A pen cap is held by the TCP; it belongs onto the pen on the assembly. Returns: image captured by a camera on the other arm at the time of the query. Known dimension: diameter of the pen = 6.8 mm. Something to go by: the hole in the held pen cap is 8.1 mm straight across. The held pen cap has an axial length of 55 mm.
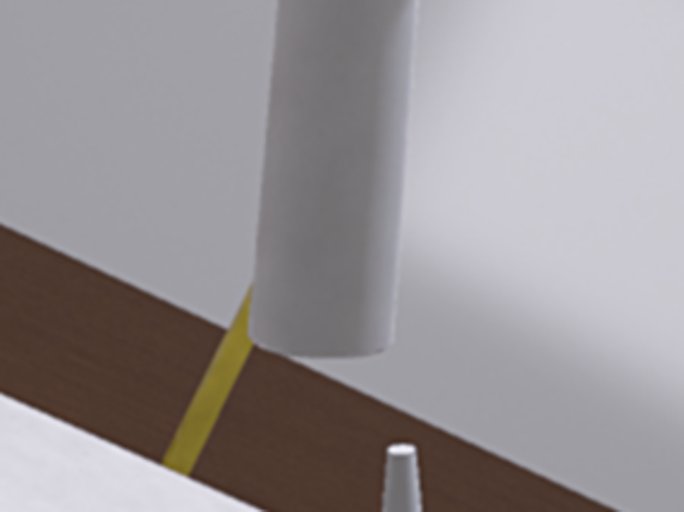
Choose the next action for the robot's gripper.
Tilt the pen cap's tail end 5° left and 4° away from the camera, pivoting on its leading end. Shift the pen cap 6.0 mm right and 2.8 mm away from the camera. Then push it straight on.
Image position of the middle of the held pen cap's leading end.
[320, 339]
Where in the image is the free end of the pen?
[401, 449]
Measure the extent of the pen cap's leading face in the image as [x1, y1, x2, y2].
[247, 320, 392, 360]
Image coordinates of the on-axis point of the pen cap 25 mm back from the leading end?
[348, 2]
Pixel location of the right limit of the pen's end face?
[414, 449]
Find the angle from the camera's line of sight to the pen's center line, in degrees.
75°
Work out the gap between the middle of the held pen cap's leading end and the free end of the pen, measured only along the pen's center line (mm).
8.6 mm
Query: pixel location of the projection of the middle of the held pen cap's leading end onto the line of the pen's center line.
[400, 330]
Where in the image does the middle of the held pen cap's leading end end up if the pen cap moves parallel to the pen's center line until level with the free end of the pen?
[320, 463]
